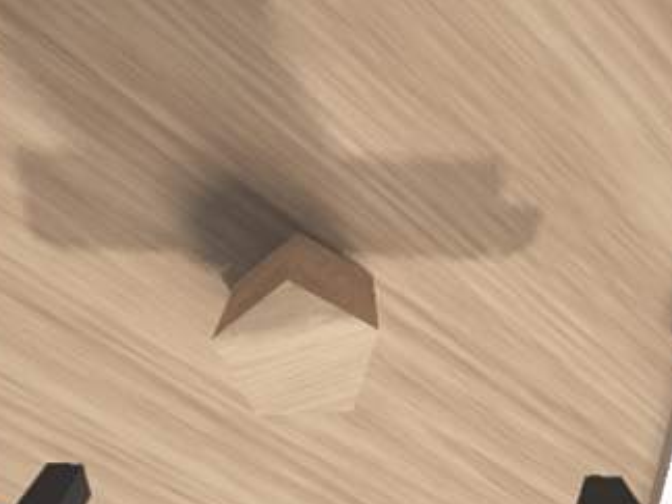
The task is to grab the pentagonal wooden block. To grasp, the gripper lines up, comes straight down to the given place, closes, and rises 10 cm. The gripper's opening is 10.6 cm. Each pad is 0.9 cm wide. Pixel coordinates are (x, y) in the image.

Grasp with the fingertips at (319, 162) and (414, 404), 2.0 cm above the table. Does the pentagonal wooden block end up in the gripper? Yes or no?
No
